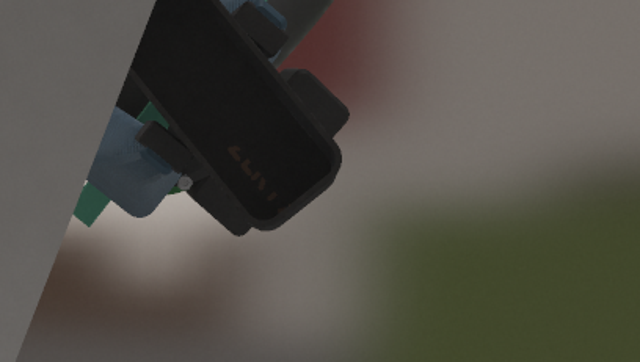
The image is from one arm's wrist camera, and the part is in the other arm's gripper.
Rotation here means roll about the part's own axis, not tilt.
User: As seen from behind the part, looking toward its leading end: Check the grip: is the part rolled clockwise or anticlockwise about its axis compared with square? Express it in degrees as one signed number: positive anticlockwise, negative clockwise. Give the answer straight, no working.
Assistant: 12
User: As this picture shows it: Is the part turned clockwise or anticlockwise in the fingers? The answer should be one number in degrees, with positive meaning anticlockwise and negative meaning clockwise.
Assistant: -12
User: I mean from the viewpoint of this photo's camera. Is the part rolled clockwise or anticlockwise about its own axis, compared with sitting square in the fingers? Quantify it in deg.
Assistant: 12° clockwise
